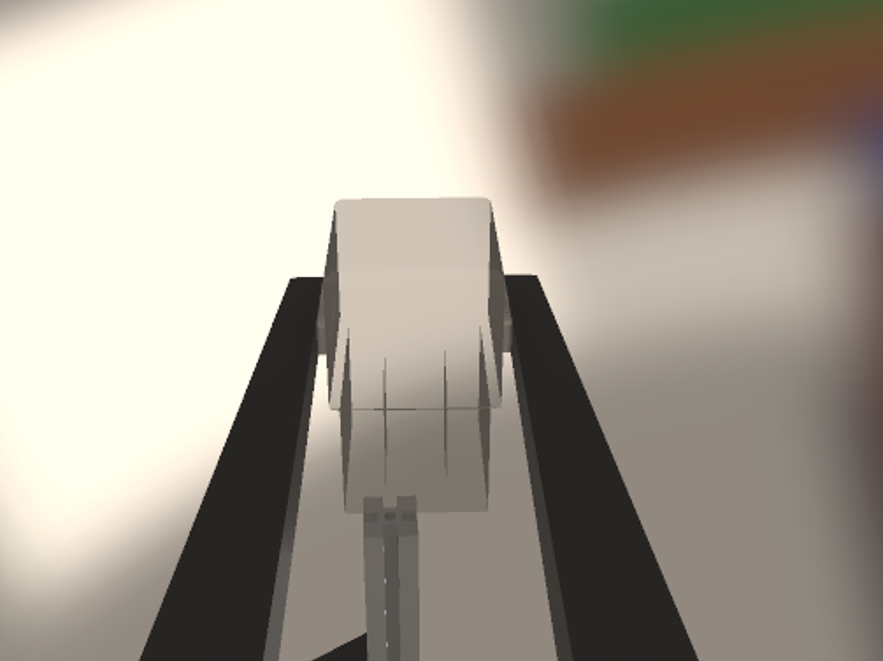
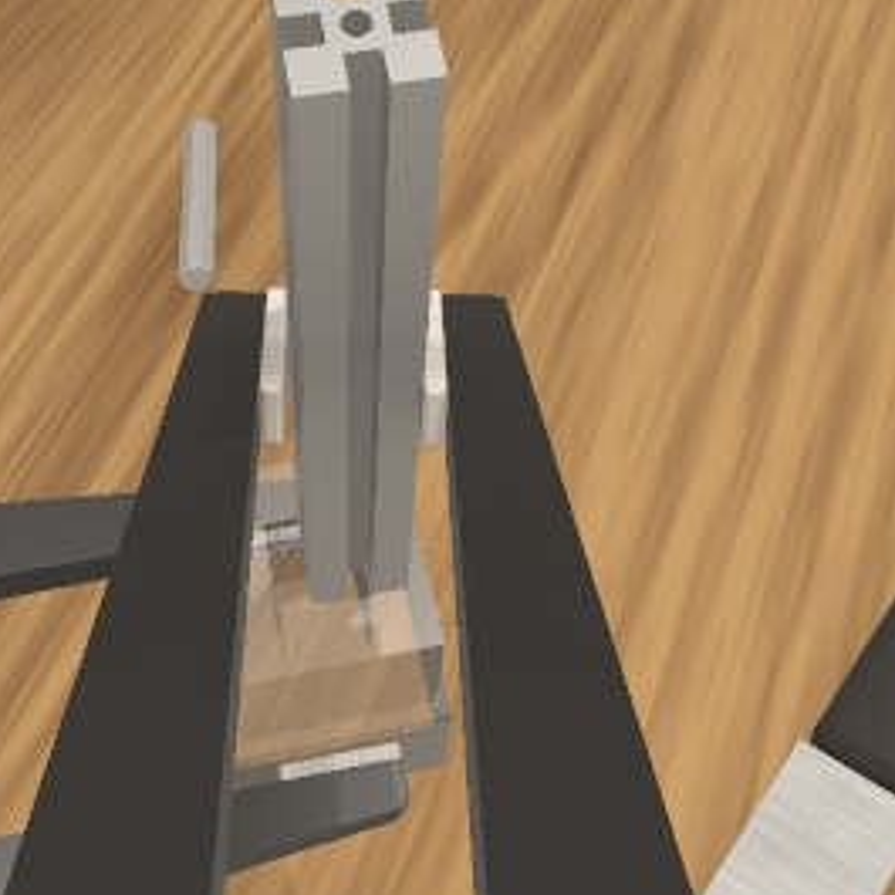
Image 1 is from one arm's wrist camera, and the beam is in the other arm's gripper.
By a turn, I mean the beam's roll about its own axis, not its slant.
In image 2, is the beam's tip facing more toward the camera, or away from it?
away

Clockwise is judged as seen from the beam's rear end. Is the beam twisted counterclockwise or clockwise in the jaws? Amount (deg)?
counterclockwise, 10 degrees
